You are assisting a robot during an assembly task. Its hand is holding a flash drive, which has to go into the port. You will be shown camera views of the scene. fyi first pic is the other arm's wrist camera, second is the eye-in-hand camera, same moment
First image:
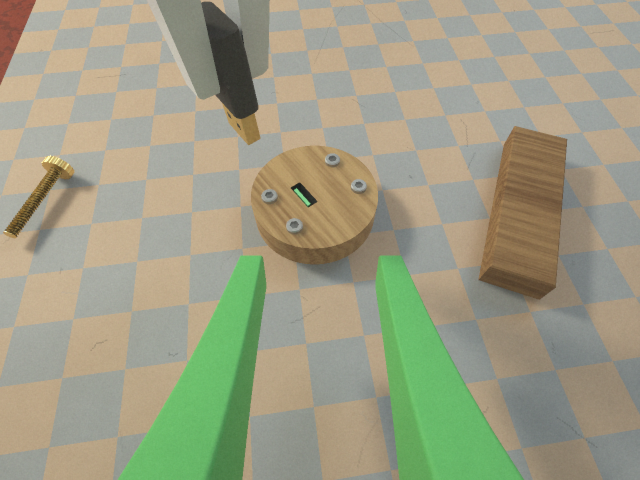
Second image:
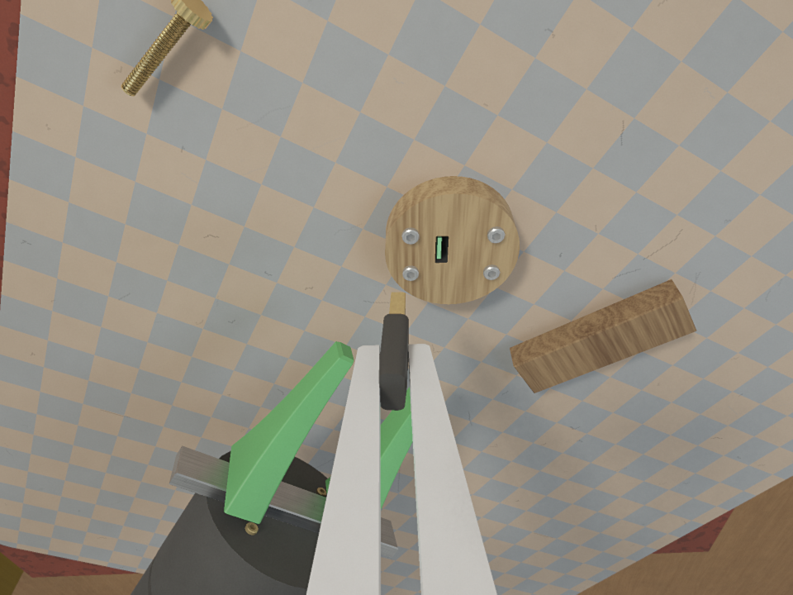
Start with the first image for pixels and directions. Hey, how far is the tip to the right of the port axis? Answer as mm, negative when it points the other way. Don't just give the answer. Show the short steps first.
Tip at [244, 131], port at [303, 194]
Gap along the axis ≈ 39.3 mm
Pushed straight in, it lands at [261, 204]
Its miss has a component of 43.1 px to the left
Scale that way ≈ 2.52 px/mm
Offset = 43.1 / 2.52 = 17.1 mm
=> -17.1
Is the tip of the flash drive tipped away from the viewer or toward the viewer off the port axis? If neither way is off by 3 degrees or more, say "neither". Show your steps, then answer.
Tip at [244, 131]
30 mm back along its center line: [217, 40]
If it were straight, that would be at [222, 37]
The difference has a component of 1.9 px toward the viewer
At about 2.5 px/mm, that's 1.9 / 2.5 = 0.8 mm
Its tail end leans asin(0.8 / 30) = 2° that way, so its tip points away from the viewer
=> neither
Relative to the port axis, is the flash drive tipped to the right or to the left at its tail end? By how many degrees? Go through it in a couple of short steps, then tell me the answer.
Tip at [244, 131]
30 mm back along its center line: [217, 40]
If it were straight, that would be at [222, 37]
The difference has a component of 5.2 px to the left
At about 4.24 px/mm, that's 5.2 / 4.24 = 1.2 mm
Its tail end leans asin(1.2 / 30) = 2° that way, so its tip points to the right
=> left, 2 degrees
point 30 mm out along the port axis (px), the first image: [300, 140]
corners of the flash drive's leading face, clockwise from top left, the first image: [228, 123], [240, 116], [261, 139], [248, 146]
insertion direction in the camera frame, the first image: [0.00, 0.50, 0.86]
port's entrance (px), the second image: [441, 249]
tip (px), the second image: [398, 306]
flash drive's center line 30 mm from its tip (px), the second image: [393, 378]
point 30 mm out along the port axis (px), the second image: [447, 300]
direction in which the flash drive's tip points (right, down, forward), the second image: [0.05, -0.64, 0.76]
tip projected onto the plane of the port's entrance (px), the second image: [398, 237]
